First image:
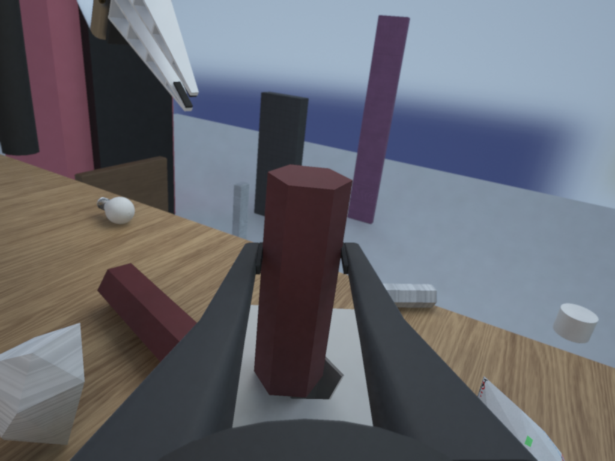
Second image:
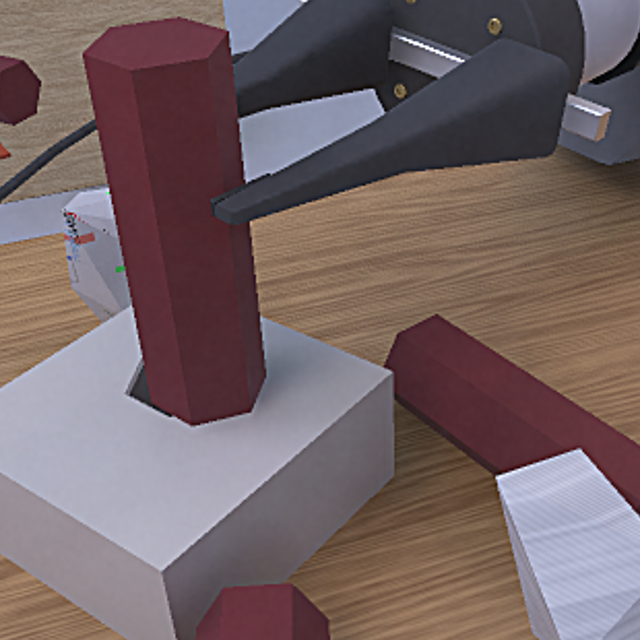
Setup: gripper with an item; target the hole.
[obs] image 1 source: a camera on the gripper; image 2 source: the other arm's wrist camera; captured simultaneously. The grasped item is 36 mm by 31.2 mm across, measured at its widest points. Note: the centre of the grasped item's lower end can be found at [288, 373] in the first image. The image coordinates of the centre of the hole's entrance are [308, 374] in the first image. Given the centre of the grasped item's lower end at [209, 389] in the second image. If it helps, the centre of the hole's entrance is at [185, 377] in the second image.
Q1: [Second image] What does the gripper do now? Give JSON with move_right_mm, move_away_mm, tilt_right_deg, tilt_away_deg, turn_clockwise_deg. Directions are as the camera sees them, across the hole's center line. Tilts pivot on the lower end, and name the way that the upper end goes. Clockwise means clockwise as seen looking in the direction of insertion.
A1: {"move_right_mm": -6.7, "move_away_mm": 8.0, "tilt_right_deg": 0, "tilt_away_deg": 0, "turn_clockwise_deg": -4}
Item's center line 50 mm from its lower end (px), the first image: [297, 291]
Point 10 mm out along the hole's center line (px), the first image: [310, 359]
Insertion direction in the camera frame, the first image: [-0.10, 0.91, 0.39]
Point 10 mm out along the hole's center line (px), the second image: [181, 351]
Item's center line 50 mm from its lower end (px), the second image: [188, 246]
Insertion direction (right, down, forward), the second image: [0.04, 0.78, 0.62]
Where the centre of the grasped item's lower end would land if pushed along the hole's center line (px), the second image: [209, 389]
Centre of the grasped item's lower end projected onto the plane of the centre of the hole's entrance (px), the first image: [288, 373]
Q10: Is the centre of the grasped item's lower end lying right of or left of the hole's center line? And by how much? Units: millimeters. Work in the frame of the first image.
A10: Left, 10.3 mm
